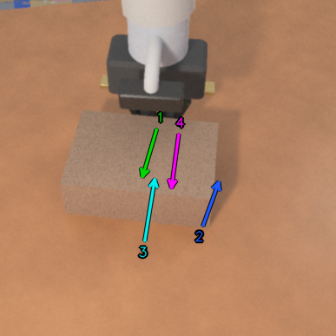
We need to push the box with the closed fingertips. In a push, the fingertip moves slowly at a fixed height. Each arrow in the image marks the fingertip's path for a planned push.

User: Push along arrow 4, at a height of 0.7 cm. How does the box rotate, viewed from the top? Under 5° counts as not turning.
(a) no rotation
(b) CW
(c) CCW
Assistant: b

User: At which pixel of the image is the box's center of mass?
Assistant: (143, 167)

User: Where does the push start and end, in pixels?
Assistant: From (178, 134) to (171, 187)
